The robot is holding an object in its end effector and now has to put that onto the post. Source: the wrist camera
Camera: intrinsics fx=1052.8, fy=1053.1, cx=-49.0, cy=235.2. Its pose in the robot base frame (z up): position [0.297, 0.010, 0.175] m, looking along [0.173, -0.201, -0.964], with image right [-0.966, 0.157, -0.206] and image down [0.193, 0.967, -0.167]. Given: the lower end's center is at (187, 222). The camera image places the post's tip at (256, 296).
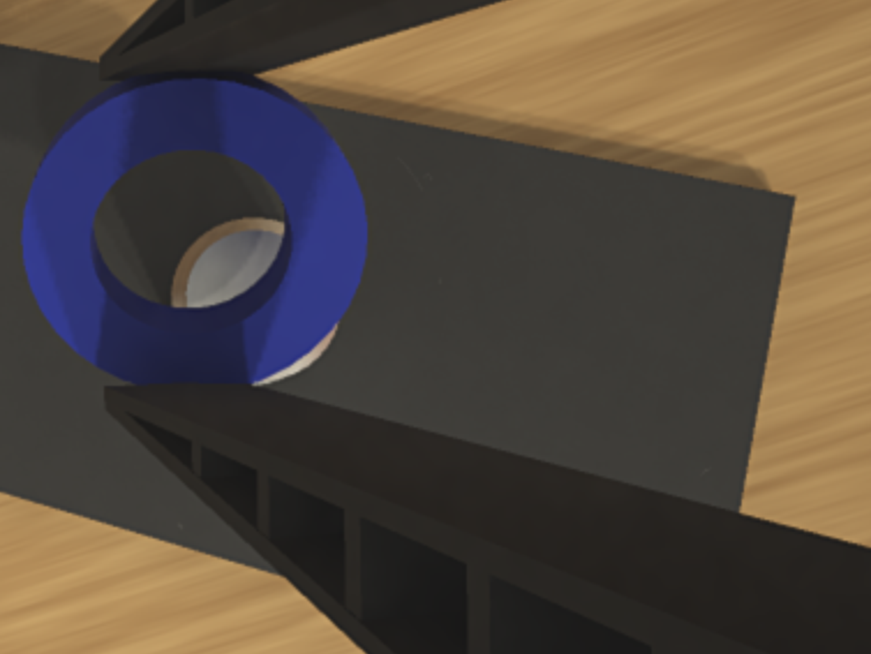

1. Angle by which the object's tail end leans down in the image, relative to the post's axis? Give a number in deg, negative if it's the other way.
30
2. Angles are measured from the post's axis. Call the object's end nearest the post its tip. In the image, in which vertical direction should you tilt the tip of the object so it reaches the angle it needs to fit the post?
Down
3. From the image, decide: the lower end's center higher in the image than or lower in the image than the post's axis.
Higher
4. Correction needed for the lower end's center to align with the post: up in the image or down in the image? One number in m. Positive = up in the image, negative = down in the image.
-0.0074
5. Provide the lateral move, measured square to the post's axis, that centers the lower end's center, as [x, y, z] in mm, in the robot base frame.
[-7.6, 8.7, 0.0]
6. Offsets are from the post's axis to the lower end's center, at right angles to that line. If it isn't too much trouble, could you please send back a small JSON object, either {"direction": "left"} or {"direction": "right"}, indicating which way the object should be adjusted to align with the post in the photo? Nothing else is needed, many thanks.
{"direction": "right"}
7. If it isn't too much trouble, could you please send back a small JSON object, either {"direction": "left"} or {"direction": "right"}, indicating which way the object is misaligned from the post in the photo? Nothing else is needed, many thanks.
{"direction": "left"}
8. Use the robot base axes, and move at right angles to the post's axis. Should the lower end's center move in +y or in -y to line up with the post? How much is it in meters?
+y, 0.0087 m
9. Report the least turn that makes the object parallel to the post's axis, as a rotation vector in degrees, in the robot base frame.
[30, -5, 0]
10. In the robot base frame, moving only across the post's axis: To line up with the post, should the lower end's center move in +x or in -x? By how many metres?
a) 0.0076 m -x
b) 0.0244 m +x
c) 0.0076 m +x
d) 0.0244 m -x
a
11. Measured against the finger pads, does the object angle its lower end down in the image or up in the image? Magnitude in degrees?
Up, 20°
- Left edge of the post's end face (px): (186, 298)
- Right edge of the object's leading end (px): (355, 216)
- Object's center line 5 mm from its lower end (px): (188, 237)
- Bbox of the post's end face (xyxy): [186, 230, 327, 364]
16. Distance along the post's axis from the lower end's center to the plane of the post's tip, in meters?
Hard to tell when looking along the axis: roughly 0.0140 to 0.0300 m. A look from the side would settle it.
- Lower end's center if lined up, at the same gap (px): (266, 281)
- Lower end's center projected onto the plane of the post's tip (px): (186, 244)
